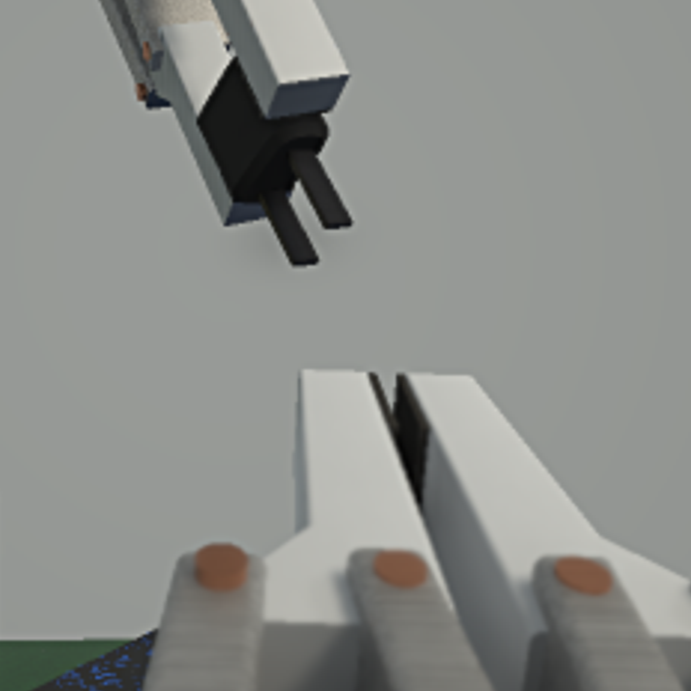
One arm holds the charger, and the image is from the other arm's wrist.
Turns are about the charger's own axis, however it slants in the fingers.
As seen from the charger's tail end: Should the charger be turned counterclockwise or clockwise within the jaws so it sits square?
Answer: clockwise
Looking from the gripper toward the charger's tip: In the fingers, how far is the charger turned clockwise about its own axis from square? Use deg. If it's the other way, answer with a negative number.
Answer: -15
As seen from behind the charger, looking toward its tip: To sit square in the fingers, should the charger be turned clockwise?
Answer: yes
